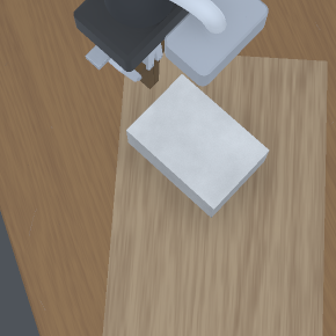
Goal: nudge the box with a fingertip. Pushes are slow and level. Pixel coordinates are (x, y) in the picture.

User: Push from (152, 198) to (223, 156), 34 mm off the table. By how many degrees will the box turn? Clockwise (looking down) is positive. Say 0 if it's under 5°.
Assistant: -30
